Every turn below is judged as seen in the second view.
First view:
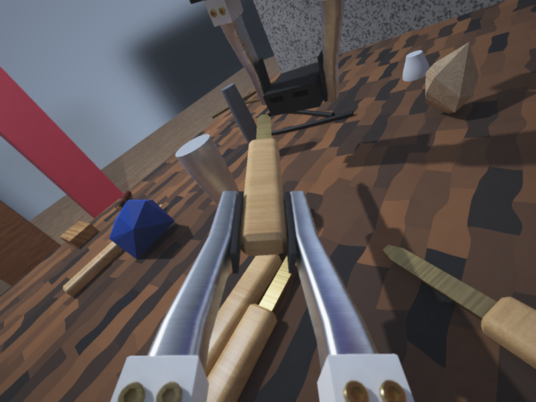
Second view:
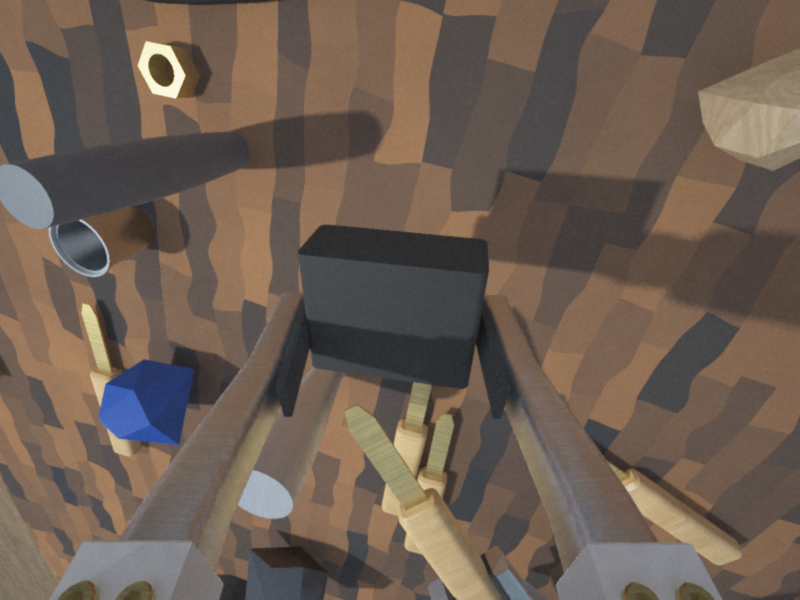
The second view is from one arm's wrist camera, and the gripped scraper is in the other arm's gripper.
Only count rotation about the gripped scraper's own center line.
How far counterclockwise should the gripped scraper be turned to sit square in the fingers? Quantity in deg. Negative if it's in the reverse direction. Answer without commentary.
+6
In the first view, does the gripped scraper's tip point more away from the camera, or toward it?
away
